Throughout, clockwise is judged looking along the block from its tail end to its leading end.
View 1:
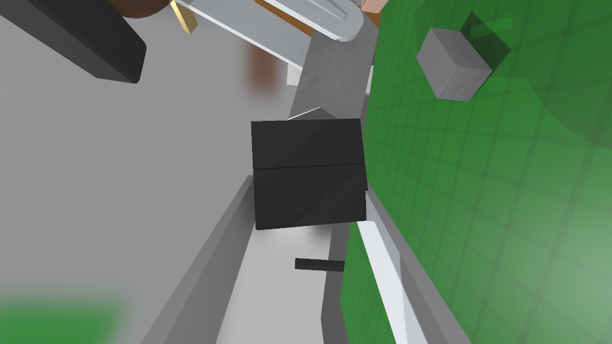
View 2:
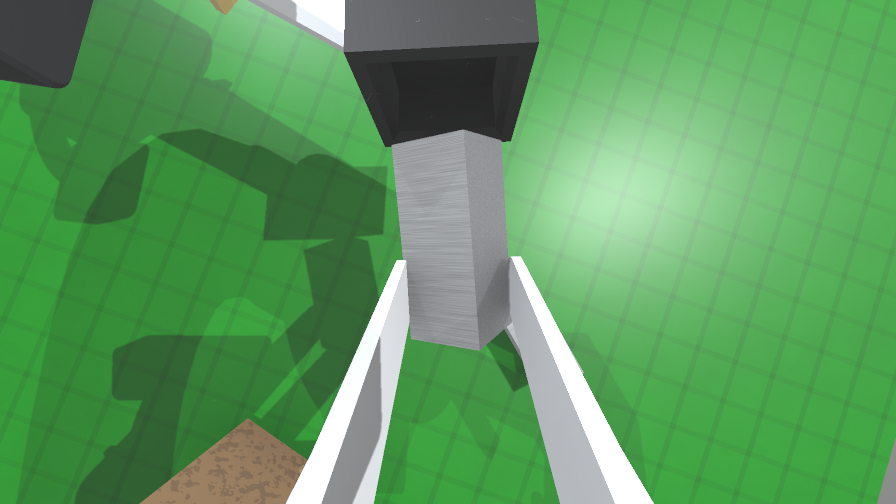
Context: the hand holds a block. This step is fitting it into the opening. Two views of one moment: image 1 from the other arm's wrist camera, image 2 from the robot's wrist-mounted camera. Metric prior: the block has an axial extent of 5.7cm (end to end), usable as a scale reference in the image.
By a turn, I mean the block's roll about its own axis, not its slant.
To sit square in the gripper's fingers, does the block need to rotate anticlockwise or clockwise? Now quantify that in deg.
31° clockwise
